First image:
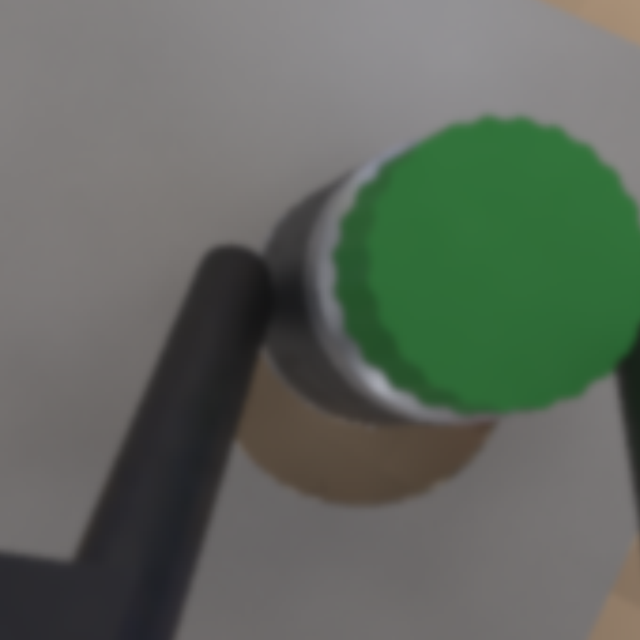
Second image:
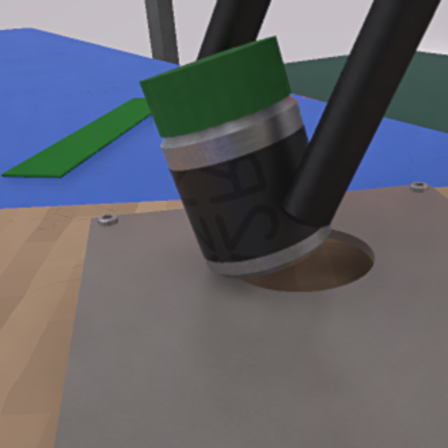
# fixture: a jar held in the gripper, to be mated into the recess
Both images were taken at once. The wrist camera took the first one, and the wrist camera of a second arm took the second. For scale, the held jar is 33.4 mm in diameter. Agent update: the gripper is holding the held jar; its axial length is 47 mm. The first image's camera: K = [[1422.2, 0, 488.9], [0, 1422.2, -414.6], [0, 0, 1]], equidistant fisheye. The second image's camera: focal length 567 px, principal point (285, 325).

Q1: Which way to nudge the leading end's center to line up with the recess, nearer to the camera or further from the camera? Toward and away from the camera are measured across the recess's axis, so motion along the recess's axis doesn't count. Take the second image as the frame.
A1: Further
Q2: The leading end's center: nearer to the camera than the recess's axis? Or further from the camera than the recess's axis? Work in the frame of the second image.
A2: Nearer
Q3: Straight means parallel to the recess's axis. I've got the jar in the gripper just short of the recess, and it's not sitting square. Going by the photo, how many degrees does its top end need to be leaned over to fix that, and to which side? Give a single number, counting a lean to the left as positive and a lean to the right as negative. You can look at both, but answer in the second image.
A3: -15°
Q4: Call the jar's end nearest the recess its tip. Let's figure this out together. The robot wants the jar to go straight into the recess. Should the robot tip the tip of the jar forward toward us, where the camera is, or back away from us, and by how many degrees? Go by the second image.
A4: Back away from us, 4 degrees.
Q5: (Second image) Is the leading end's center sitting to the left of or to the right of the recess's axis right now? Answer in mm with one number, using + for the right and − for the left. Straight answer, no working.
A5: -7.8
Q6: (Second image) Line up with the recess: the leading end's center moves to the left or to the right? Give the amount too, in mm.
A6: Right, 7.8 mm
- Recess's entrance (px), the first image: (362, 368)
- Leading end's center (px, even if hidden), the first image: (369, 303)
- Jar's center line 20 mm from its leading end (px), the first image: (423, 289)
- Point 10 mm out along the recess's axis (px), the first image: (371, 378)
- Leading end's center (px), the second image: (270, 250)
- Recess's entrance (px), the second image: (300, 255)
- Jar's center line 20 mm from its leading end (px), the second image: (246, 176)
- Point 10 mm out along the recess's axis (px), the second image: (300, 221)
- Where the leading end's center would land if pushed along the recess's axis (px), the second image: (271, 265)
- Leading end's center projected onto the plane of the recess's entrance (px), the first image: (366, 301)
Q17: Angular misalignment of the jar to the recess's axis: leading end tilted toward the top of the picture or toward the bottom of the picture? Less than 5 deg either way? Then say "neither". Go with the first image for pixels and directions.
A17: Down
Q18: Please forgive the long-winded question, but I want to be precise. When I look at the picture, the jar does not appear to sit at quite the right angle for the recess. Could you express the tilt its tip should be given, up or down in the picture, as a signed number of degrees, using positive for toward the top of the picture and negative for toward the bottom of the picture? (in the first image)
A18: +10°
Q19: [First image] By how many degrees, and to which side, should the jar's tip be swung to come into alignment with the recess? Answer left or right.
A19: 12 degrees, right
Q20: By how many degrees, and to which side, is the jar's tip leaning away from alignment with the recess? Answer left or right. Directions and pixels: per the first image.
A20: 12 degrees, left
